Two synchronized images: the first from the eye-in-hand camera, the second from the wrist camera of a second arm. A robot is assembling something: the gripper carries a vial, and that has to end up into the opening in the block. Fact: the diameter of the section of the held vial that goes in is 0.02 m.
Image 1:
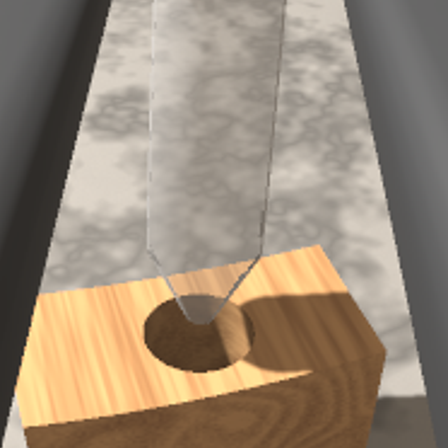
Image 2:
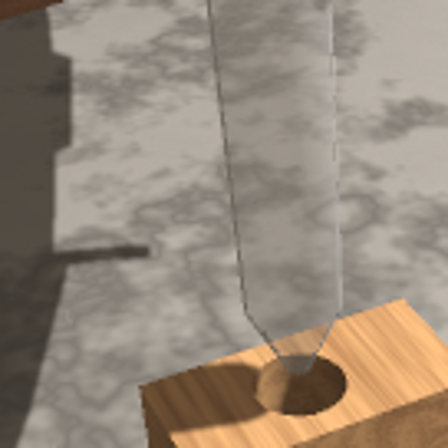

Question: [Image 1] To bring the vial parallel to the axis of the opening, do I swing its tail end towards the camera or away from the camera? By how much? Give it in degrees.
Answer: 4° towards
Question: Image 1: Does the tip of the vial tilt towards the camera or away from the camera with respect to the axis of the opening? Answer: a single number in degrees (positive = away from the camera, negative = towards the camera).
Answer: -4
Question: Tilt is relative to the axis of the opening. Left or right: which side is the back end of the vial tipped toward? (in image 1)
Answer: Right
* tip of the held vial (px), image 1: (200, 315)
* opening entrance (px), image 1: (198, 331)
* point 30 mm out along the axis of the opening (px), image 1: (199, 218)
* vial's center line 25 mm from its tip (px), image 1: (206, 213)
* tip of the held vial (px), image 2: (298, 366)
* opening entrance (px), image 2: (299, 384)
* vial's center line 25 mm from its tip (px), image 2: (290, 275)
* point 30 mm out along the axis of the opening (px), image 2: (295, 268)
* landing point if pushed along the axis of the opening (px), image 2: (298, 384)
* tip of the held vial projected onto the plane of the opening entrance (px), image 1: (200, 332)
